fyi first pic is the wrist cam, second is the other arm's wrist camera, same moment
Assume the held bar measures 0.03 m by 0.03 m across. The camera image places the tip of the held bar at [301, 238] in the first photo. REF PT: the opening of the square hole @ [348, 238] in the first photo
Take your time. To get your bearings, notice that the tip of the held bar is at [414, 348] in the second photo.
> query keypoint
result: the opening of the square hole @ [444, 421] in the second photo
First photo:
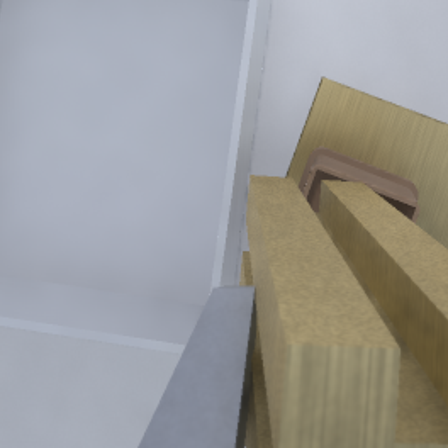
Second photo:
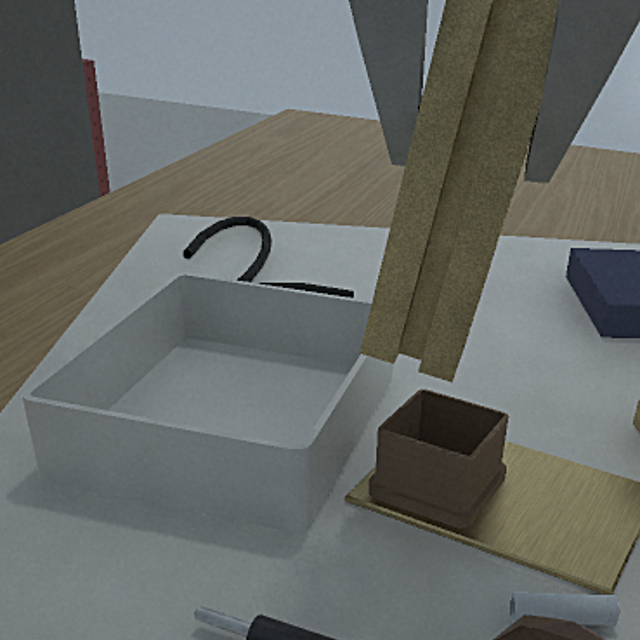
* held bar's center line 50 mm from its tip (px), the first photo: [333, 306]
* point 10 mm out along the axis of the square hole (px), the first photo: [348, 248]
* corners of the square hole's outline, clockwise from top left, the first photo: [317, 168], [415, 207], [380, 311], [280, 270]
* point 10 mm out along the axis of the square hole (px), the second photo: [447, 394]
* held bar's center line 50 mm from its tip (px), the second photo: [457, 197]
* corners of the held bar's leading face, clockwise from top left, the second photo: [380, 318], [465, 345], [452, 382], [359, 353]
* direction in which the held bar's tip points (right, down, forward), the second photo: [-0.23, 0.81, 0.54]
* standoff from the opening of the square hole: 22.1 mm
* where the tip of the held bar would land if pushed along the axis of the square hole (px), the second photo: [410, 408]
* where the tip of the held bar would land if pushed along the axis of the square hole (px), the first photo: [306, 217]
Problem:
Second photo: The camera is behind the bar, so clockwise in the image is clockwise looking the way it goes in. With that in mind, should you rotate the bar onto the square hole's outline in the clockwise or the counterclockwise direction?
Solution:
Rotate it in the clockwise direction.
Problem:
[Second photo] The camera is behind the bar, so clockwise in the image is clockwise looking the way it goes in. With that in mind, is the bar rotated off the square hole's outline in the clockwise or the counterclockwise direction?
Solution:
It's rotated off in the counterclockwise direction.
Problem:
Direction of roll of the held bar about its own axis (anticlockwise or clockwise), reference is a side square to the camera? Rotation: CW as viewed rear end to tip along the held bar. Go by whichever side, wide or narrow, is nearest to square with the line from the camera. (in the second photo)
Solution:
clockwise
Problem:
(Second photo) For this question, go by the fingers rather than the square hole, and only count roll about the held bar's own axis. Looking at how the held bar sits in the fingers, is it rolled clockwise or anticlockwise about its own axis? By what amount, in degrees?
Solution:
clockwise, 5°
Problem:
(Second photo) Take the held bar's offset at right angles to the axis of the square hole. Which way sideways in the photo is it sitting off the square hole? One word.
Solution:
left
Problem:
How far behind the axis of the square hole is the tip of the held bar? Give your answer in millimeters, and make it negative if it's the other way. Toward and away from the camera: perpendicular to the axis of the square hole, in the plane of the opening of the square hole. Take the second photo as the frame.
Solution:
+6.3
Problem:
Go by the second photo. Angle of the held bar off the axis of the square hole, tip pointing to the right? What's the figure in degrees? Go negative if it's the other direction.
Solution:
-10
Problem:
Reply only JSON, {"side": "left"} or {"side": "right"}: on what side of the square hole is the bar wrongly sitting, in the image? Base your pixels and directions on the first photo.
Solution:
{"side": "left"}
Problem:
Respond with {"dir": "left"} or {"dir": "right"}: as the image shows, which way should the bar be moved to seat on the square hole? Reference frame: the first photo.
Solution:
{"dir": "right"}
